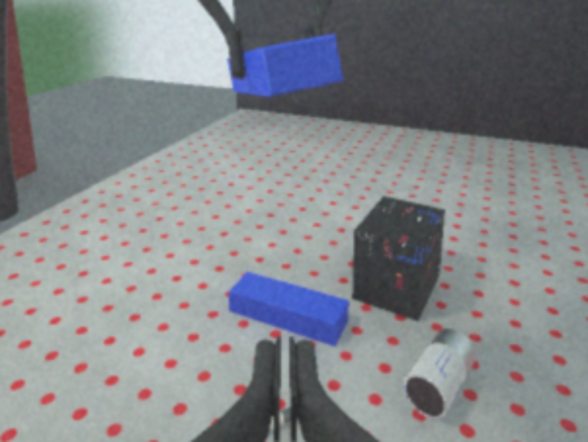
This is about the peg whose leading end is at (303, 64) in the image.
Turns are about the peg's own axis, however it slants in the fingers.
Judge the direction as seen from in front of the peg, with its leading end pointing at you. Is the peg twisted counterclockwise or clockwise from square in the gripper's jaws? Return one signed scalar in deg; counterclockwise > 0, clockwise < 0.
8

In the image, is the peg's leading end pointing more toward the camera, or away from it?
toward

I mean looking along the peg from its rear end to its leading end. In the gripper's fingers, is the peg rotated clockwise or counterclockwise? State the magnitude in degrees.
clockwise, 8 deg

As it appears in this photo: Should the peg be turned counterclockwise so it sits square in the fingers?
no

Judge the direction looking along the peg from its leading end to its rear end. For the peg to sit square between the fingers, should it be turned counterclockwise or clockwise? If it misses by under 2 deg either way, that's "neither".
clockwise
